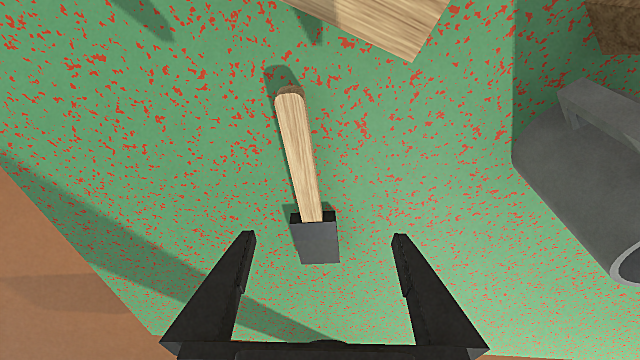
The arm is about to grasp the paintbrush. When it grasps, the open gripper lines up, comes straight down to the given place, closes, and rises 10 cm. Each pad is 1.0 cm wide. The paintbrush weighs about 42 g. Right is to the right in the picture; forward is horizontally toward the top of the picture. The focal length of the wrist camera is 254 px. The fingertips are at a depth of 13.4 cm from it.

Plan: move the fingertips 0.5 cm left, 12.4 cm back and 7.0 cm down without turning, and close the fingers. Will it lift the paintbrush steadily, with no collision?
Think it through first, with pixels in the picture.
Open fingertips: (284, 251) and (352, 252)
Their height above the table: 0.7 cm
Way in: clear.
The fingers overlap it by 0.5 cm from their tips.
Width at the pads: 4.2 cm
Once gripped, the pads press on it about 5° from head-on.
Weight: about 42 g
Center of mass: (311, 212), 6.2 cm horizontally from the middle of where it's gripped
The pads can hold that.
Answer: Yes.

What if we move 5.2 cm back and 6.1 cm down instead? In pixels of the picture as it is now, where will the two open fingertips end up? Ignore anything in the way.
(280, 212) and (366, 214)

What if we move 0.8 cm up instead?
(252, 249) and (395, 251)

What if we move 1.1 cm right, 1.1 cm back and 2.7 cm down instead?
(283, 209) and (397, 212)

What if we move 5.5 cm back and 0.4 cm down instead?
(271, 279) and (376, 281)
